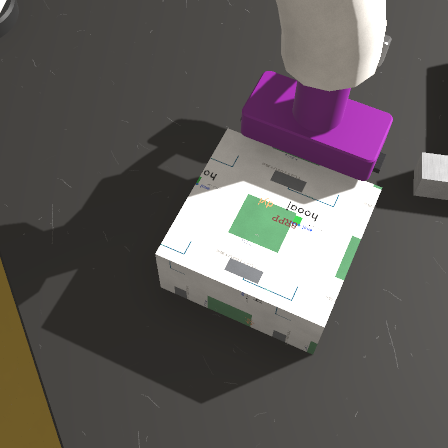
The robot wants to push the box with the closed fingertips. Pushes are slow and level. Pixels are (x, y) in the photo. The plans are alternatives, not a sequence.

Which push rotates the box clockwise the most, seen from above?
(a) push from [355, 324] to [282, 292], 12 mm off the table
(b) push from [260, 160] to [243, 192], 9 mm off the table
(a)

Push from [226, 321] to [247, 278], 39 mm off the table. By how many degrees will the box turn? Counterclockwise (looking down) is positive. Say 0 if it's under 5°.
0

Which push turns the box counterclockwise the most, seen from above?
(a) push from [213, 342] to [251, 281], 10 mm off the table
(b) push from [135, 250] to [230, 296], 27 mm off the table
(b)

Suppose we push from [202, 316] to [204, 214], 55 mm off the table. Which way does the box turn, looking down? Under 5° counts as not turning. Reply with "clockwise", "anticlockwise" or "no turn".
clockwise

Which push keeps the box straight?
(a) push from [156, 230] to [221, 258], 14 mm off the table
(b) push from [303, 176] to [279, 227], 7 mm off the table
(b)

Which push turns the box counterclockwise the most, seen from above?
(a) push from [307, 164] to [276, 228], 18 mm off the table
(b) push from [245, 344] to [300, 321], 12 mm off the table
(b)
